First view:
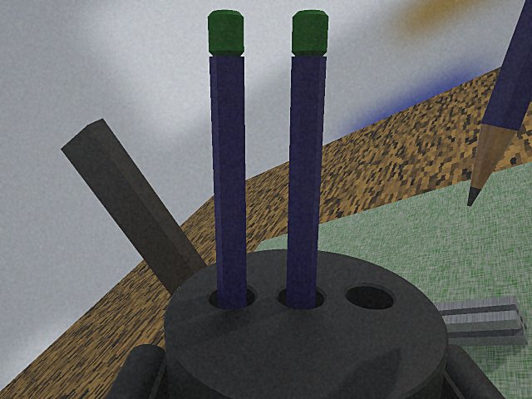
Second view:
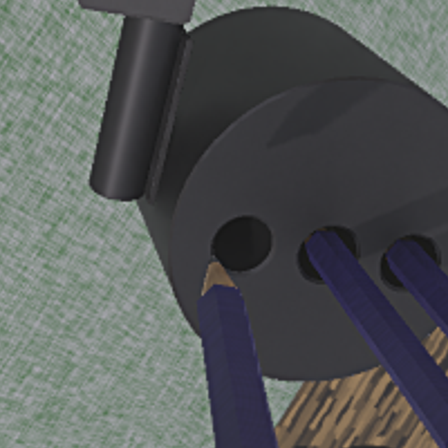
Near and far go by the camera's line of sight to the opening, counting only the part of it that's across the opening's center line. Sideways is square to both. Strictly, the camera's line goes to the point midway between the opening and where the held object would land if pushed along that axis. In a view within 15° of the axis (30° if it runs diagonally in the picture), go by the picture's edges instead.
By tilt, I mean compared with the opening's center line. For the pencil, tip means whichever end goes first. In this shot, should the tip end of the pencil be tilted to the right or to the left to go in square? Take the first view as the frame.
It should be tilted to the right.

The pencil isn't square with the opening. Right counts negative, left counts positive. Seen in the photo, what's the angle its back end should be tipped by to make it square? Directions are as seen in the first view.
10°

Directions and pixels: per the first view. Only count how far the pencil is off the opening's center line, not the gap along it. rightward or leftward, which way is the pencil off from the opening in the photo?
rightward

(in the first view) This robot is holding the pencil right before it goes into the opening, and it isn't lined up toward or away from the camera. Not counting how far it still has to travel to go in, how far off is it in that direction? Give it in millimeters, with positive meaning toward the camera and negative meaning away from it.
+3.4 mm

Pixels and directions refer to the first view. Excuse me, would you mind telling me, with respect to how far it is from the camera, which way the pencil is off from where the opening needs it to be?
Too near the camera

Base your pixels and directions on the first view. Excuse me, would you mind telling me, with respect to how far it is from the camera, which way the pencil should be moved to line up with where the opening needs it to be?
Farther from the camera
